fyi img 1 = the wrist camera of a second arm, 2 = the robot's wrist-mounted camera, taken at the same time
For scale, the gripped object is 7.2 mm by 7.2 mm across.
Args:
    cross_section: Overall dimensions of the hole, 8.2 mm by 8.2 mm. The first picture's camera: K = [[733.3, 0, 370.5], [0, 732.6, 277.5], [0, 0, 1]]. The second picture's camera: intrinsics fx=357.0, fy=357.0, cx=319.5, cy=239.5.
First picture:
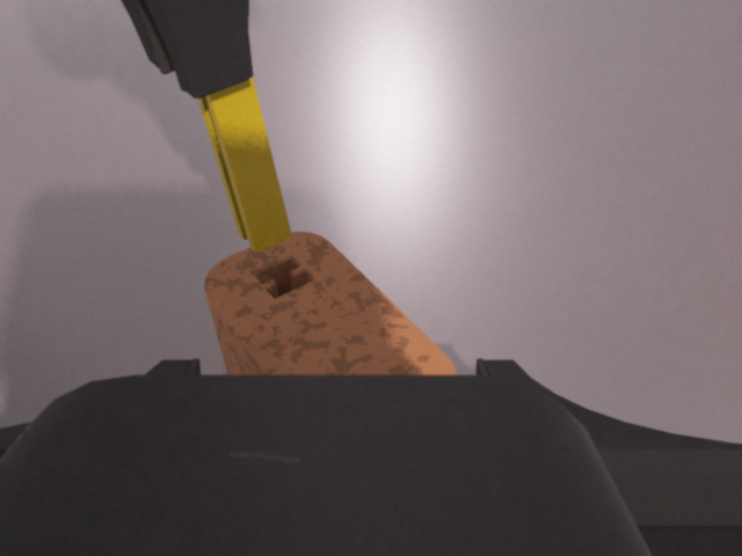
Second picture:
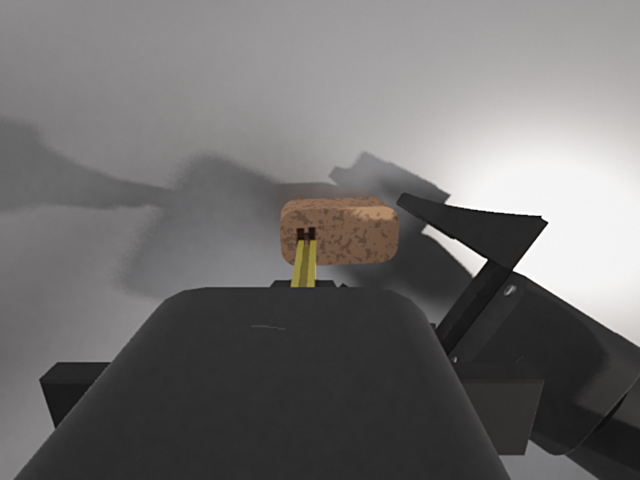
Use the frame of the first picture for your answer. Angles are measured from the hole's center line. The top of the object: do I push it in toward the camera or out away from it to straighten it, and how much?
In toward the camera, 4 degrees
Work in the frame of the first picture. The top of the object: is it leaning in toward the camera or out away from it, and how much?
Out away from the camera, 4 degrees
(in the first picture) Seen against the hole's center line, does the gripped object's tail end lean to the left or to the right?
left
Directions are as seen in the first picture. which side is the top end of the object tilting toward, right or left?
left
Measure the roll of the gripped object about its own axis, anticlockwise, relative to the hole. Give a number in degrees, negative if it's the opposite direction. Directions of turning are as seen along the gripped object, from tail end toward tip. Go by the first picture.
-1
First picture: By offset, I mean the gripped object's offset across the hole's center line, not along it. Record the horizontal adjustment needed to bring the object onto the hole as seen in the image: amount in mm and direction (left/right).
1.8 mm right
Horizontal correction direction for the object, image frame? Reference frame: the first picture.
right
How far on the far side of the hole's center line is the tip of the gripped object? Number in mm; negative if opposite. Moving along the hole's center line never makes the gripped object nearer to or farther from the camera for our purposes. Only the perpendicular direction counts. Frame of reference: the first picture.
-0.4
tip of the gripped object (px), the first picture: (265, 237)
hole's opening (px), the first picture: (282, 276)
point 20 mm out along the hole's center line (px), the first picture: (267, 190)
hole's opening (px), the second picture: (306, 237)
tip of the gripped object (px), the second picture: (307, 248)
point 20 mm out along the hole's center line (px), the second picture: (309, 251)
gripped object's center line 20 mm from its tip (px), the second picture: (305, 268)
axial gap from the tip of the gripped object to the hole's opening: 10.4 mm
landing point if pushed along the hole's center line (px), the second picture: (306, 240)
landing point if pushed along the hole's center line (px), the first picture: (273, 279)
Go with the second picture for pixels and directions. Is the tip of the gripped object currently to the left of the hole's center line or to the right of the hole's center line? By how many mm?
left, 0.5 mm
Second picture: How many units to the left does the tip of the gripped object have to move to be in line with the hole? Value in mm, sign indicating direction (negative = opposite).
-0.5
